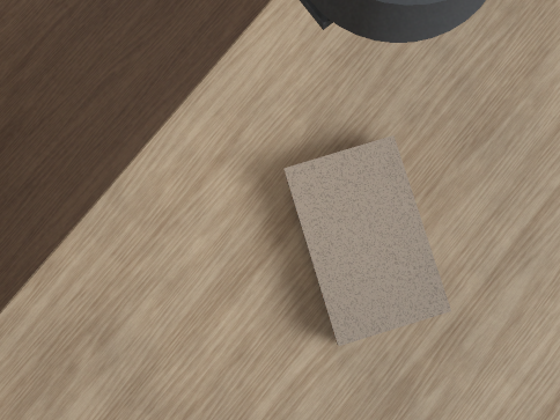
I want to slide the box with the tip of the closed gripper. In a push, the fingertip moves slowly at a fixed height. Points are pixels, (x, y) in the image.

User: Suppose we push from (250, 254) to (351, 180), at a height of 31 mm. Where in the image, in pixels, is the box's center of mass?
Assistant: (364, 241)

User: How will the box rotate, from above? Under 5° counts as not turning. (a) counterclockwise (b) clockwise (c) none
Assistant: b
